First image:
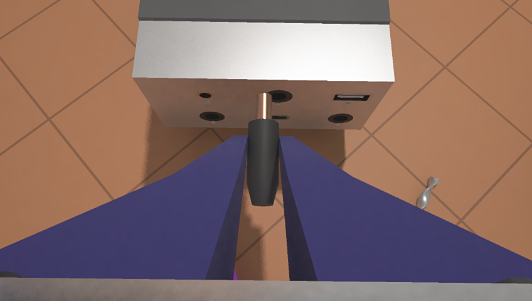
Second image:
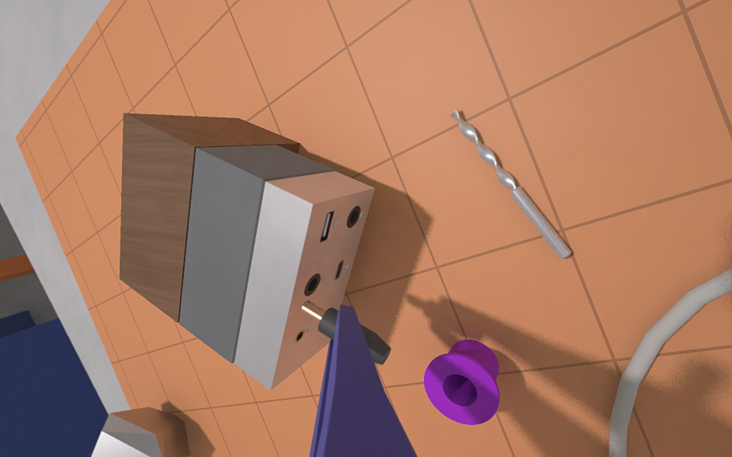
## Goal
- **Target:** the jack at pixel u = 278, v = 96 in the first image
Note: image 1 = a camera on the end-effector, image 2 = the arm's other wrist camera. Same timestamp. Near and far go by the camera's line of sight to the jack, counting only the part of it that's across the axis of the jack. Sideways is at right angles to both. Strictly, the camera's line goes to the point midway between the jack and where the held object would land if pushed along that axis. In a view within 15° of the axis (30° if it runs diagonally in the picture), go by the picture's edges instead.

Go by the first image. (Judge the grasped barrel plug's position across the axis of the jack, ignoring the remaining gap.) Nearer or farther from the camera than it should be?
nearer
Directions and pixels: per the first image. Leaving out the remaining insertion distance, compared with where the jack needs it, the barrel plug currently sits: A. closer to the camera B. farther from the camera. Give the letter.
A
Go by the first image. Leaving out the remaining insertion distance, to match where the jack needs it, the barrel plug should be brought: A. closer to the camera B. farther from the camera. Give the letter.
B
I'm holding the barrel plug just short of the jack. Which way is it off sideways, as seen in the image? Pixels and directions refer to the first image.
Left.
